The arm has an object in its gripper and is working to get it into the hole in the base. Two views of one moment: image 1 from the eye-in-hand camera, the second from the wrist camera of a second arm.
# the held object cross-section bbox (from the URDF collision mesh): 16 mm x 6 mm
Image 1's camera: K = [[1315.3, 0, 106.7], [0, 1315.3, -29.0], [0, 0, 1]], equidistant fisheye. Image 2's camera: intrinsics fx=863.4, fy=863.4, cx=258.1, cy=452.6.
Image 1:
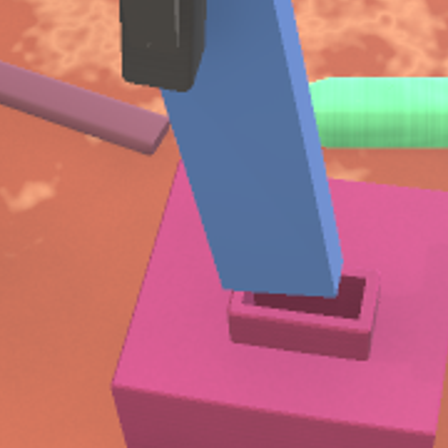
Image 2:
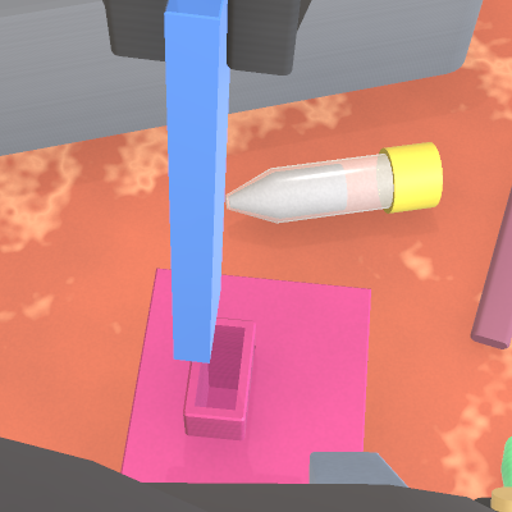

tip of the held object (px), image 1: [283, 276]
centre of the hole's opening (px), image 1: [304, 291]
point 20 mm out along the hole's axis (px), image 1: [302, 211]
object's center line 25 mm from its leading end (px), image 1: [254, 160]
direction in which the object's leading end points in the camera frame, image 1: [0.24, 0.75, 0.62]
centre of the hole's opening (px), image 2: [220, 366]
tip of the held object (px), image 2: [197, 325]
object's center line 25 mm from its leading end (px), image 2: [198, 216]
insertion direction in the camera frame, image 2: [-0.03, 0.41, 0.91]
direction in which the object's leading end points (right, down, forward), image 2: [-0.07, 0.52, 0.85]
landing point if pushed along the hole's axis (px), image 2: [199, 353]
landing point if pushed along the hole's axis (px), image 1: [284, 312]
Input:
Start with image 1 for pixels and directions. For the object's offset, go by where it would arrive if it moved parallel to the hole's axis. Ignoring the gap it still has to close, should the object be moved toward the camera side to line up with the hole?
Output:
No
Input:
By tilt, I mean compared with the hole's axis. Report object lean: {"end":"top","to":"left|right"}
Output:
{"end":"top","to":"left"}
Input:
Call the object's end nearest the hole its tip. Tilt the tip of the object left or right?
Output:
Left
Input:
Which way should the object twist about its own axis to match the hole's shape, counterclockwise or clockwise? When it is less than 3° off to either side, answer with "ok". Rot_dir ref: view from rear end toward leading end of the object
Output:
ok
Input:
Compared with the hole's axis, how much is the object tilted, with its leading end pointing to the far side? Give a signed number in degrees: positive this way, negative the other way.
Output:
-3
